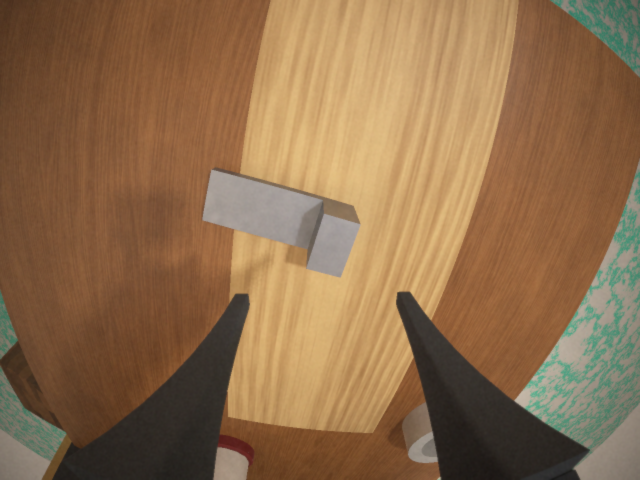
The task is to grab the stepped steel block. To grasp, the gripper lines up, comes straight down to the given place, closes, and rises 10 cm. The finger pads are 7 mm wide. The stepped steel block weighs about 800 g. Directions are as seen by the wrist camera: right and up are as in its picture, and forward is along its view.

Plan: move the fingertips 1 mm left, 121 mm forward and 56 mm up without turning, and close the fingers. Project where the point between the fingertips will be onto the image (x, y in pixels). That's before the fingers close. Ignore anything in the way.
(319, 194)

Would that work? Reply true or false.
false

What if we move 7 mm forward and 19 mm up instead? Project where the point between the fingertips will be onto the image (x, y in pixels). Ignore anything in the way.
(322, 246)

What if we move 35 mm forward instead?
(322, 285)

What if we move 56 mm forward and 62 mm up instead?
(322, 167)

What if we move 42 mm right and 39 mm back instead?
(480, 321)

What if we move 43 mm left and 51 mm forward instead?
(242, 280)

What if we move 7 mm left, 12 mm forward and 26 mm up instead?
(304, 229)

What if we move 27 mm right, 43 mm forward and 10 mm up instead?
(376, 264)

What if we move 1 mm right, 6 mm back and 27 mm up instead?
(326, 225)
